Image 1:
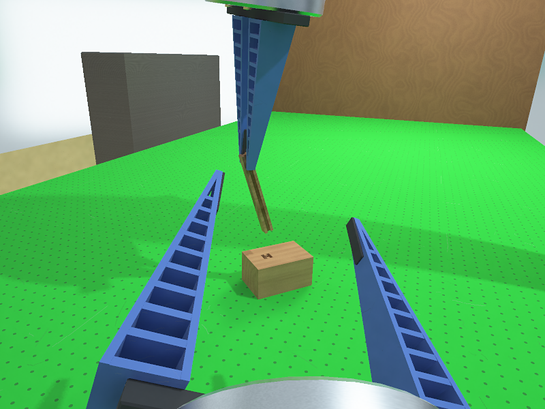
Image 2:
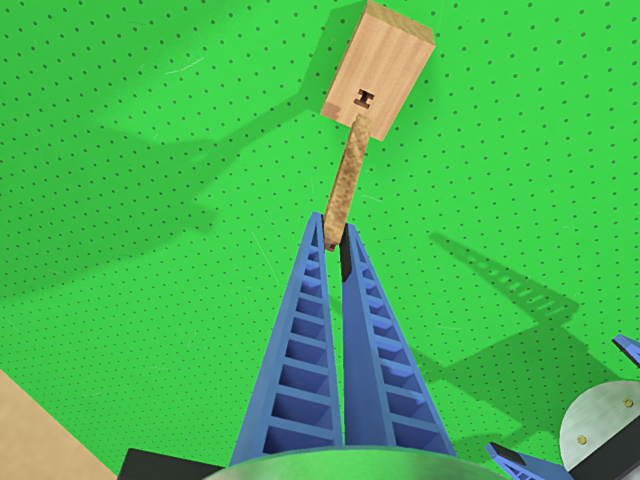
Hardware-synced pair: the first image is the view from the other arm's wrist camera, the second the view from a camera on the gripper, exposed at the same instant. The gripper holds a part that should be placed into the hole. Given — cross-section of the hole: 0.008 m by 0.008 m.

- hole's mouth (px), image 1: (266, 256)
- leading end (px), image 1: (267, 230)
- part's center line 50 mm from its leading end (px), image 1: (251, 177)
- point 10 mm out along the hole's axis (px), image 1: (266, 245)
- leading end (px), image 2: (362, 121)
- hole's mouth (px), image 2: (363, 99)
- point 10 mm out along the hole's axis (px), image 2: (362, 107)
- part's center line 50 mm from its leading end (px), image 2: (338, 203)
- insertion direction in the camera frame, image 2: [0.14, -0.59, 0.79]
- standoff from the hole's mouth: 2.5 cm
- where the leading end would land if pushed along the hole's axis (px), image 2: (365, 100)
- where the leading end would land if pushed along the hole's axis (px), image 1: (267, 256)

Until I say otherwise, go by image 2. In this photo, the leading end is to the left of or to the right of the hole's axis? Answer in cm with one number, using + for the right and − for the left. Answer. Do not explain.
+0.1

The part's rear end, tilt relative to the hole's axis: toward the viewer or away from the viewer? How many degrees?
away, 16°

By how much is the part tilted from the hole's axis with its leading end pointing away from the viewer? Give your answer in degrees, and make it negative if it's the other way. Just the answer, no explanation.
-16

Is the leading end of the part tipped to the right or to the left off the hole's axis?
right
